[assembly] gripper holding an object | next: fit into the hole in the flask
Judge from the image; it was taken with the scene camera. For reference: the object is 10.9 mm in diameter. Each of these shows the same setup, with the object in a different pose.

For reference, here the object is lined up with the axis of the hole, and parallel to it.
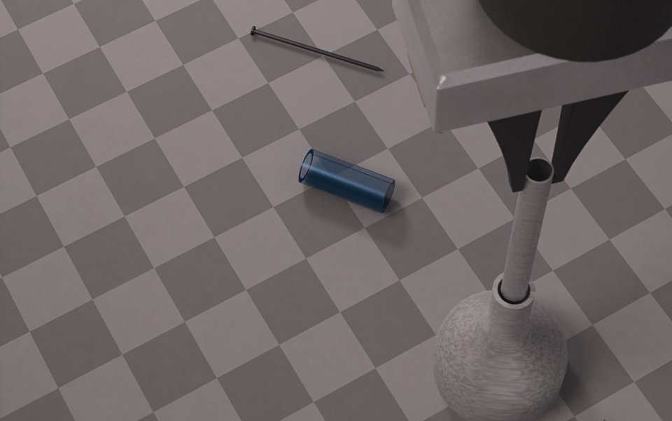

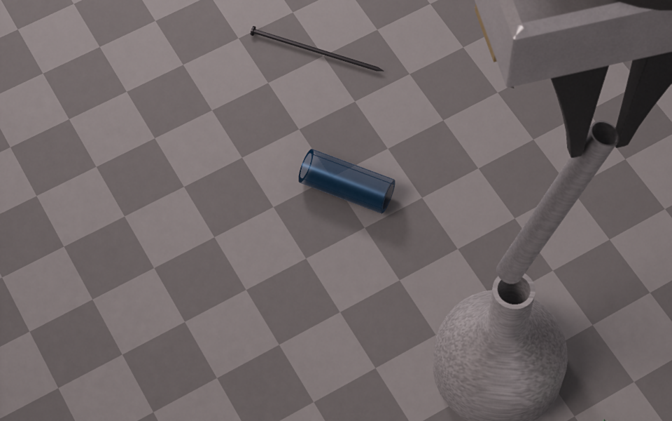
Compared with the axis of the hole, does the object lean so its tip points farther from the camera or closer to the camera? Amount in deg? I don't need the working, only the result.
Closer, 7 deg
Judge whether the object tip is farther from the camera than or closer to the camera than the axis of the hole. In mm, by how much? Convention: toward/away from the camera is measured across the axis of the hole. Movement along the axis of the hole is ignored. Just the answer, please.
Closer, 3 mm
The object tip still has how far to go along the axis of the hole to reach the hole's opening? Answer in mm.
21 mm

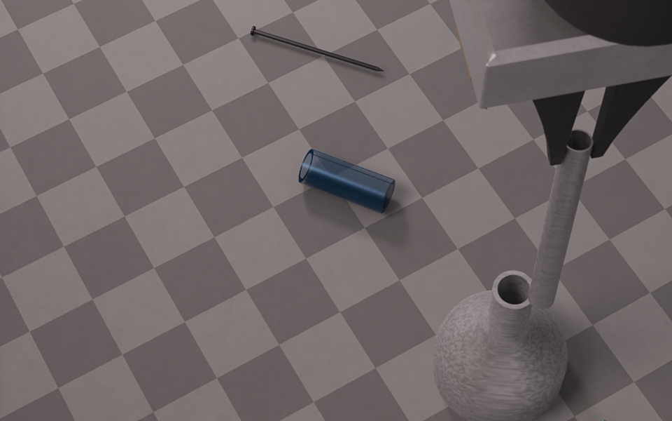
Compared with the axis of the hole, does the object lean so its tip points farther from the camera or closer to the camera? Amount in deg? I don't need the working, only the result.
Closer, 10 deg
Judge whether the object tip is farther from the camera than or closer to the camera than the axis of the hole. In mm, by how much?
Closer, 4 mm
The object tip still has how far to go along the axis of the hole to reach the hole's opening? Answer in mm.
7 mm

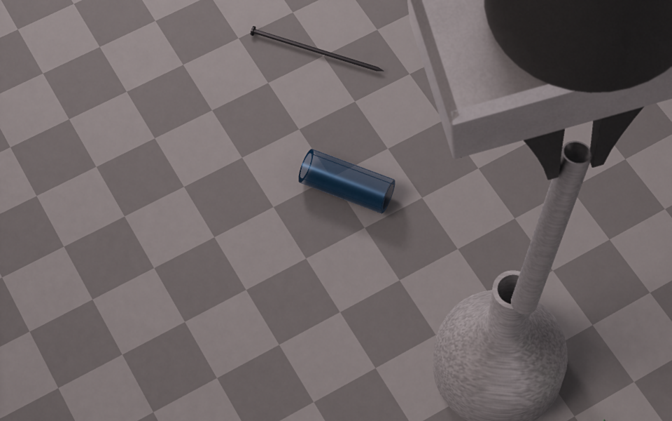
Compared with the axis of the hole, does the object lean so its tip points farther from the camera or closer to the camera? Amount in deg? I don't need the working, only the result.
Closer, 9 deg
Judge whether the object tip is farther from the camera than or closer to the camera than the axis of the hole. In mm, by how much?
Closer, 8 mm
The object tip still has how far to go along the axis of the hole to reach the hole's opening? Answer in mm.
7 mm

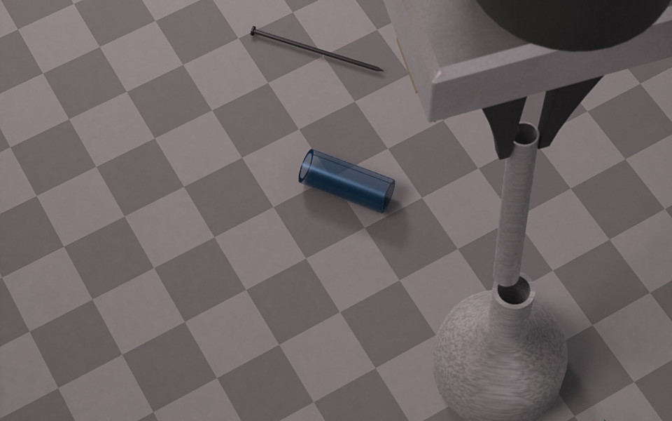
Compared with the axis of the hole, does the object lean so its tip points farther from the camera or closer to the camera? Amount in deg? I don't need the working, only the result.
Closer, 4 deg
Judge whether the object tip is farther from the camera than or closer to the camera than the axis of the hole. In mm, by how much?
Farther, 3 mm
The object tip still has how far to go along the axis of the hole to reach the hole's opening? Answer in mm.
6 mm

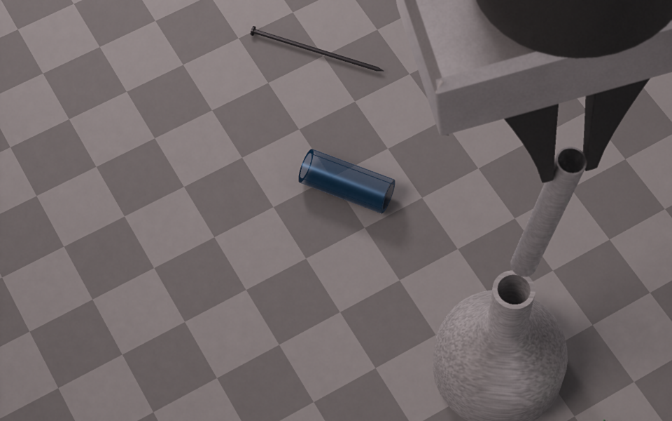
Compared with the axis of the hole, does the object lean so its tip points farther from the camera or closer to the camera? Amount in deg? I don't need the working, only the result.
Farther, 4 deg
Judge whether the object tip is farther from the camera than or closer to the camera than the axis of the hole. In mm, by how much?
Farther, 6 mm
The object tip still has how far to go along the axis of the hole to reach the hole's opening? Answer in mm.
12 mm
